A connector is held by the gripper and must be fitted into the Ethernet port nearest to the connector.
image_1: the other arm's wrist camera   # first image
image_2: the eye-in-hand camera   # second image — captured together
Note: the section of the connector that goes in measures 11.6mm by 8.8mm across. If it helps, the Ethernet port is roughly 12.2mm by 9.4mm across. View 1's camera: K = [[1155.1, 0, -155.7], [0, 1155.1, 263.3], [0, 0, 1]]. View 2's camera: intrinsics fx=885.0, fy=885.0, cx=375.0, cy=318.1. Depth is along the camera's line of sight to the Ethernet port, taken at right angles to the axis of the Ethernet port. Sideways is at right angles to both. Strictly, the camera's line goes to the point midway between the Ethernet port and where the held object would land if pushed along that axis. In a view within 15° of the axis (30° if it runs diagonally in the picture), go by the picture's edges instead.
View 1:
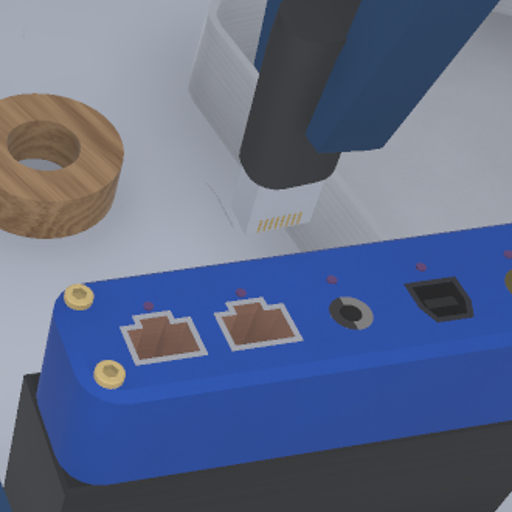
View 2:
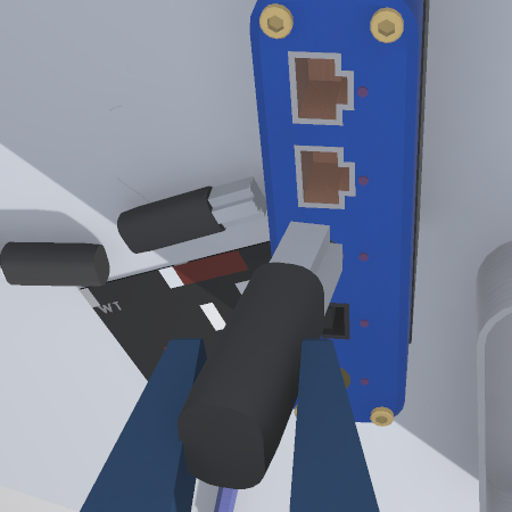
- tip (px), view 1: [269, 215]
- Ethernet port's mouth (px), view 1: [258, 326]
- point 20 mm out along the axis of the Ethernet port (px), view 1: [286, 258]
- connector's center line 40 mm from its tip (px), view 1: [319, 54]
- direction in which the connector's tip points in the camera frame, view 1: [0.12, 0.56, 0.82]
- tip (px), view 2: [311, 252]
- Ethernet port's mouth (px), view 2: [320, 177]
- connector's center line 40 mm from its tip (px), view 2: [241, 405]
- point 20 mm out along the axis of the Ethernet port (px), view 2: [306, 239]
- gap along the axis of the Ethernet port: 30 mm
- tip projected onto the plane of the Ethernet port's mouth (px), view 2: [331, 156]
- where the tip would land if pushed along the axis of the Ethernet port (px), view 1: [229, 321]
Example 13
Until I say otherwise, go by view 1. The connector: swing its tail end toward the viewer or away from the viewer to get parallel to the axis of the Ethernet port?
away
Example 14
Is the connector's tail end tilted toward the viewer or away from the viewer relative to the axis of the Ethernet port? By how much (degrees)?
toward, 9°
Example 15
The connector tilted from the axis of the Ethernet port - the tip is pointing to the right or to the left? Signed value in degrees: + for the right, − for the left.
2
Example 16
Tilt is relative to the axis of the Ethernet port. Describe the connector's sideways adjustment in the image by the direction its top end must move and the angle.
Right, 2°
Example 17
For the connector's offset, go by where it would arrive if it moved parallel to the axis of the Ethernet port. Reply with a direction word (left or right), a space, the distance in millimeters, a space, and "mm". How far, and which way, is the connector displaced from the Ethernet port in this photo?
left 5 mm
